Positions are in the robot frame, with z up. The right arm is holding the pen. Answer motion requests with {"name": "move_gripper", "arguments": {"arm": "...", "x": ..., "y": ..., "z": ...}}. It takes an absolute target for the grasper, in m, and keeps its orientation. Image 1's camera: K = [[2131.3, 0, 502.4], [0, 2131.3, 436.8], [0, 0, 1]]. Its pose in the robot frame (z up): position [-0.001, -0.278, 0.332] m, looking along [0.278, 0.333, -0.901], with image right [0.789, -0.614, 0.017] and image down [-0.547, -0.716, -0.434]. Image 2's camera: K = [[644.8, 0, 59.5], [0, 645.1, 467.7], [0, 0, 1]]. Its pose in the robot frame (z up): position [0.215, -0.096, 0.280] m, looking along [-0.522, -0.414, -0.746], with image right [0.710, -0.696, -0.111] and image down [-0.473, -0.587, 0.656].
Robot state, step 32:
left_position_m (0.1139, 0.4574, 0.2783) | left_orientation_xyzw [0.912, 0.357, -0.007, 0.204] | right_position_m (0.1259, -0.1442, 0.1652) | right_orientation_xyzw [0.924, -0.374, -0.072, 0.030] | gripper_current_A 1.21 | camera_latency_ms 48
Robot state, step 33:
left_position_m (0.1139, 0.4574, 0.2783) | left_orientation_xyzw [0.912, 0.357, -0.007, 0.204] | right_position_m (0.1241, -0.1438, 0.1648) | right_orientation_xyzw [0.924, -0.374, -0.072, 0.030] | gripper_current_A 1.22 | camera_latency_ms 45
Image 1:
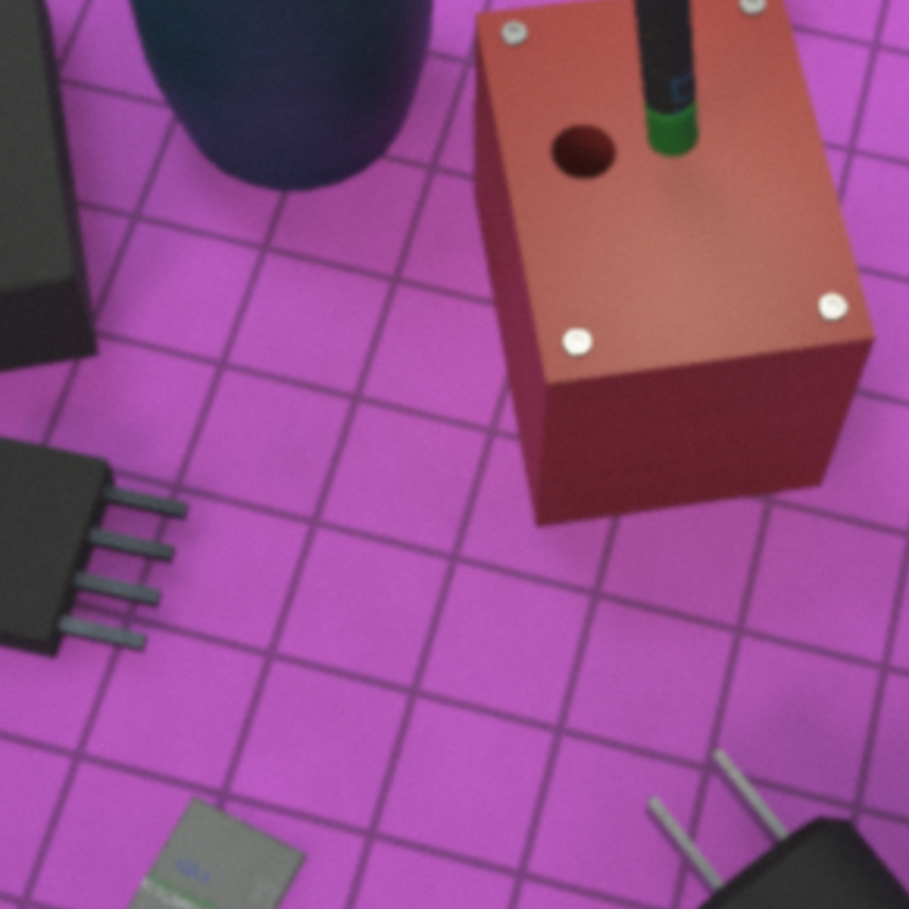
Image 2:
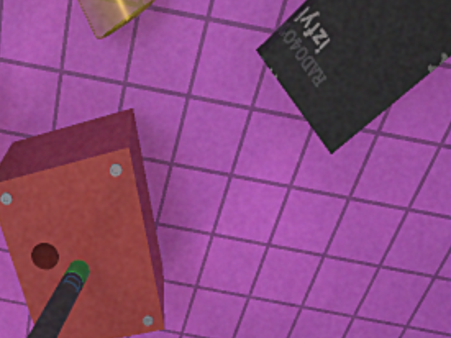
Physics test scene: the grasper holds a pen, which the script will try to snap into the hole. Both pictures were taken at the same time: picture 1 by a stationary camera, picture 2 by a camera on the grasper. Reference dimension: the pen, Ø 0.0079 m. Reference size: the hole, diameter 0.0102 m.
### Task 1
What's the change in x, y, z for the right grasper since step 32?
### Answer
(-0.0018, 0.0004, -0.0004)

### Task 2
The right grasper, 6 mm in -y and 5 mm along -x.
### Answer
{"name": "move_gripper", "arguments": {"arm": "right", "x": 0.1191, "y": -0.1498, "z": 0.1648}}

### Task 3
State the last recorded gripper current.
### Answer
1.22 A

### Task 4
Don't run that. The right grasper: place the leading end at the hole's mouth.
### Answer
{"name": "move_gripper", "arguments": {"arm": "right", "x": 0.1152, "y": -0.1337, "z": 0.1575}}
